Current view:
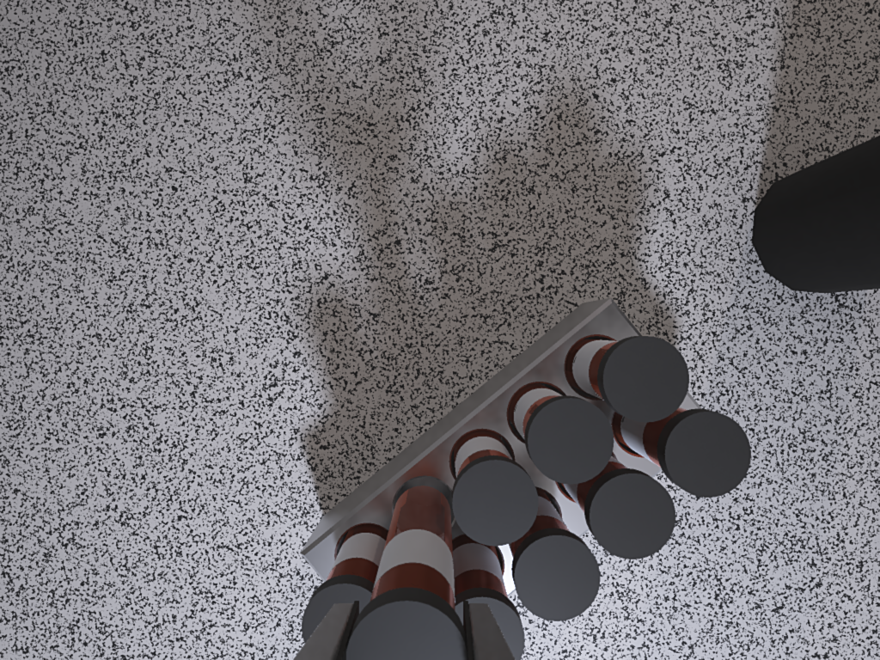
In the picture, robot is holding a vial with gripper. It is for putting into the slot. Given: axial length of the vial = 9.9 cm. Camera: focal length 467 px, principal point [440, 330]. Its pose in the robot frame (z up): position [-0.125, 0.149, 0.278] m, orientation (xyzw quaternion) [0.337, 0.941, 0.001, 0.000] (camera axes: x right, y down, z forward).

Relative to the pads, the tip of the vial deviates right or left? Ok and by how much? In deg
0°

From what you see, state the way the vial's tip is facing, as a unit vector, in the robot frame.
[-0.01, 0.00, -1.00]

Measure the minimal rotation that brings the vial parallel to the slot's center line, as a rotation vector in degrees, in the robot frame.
[0, 0, 0]

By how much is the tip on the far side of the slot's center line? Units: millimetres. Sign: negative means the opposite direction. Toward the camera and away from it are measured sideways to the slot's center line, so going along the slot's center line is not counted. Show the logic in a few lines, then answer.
Tip at [422, 513], slot at [424, 508]
Gap along the axis ≈ 7.6 mm
Pushed straight in, it lands at [423, 507]
Its miss has a component of 1.4 px toward the camera
Scale that way ≈ 2.03 px/mm
Offset = 1.4 / 2.03 = 0.7 mm
Final answer: -0.7

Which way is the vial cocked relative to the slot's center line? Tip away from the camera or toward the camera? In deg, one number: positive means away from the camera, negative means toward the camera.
0
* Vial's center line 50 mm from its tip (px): [416, 567]
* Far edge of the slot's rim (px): [421, 539]
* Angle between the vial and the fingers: 0°
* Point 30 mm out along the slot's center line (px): [422, 535]
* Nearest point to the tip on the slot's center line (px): [424, 514]
